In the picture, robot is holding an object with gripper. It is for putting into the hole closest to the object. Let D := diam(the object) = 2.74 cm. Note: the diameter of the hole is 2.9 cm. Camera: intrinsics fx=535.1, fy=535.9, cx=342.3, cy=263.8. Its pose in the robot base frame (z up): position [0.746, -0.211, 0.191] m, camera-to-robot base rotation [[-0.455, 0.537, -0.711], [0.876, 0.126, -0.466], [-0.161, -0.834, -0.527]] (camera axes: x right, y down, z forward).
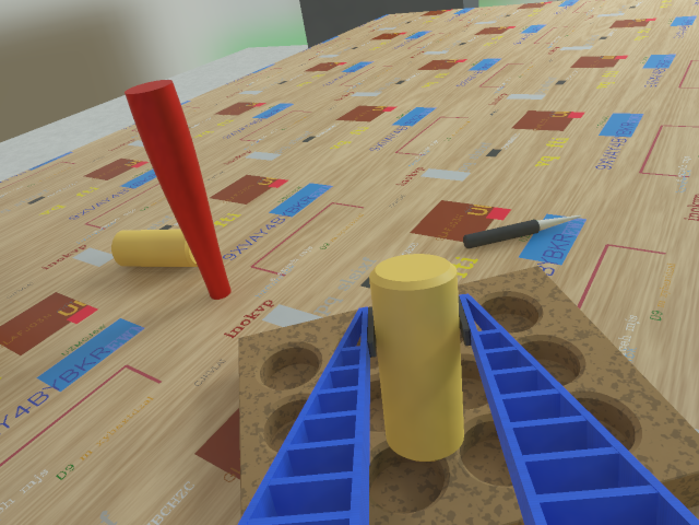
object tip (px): [424, 438]
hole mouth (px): [404, 473]
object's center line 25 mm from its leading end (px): [420, 378]
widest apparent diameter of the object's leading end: 66 px
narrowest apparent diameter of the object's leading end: 43 px
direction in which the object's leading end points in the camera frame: [0.11, 0.93, 0.35]
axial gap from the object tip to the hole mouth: 13.6 mm
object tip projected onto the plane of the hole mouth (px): [427, 463]
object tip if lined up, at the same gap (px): [400, 448]
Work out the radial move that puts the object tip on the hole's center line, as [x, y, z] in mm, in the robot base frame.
[7.1, -6.6, 0.0]
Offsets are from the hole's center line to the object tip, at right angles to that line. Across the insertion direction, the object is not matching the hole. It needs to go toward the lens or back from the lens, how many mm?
Toward the lens, 3.2 mm.
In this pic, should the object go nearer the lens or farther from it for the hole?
Nearer
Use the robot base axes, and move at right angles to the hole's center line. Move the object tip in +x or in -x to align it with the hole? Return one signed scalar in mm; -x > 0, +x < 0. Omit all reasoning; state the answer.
-7.1
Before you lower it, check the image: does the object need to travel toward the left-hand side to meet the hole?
Yes
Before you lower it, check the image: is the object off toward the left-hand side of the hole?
No
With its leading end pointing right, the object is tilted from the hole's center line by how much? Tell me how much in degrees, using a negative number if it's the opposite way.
-3
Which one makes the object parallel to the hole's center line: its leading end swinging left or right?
right
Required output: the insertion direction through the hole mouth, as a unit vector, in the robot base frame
[0.00, 0.00, -1.00]
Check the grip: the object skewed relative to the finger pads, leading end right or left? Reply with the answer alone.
left
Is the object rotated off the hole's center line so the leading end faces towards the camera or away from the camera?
towards
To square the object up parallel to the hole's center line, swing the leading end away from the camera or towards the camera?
away
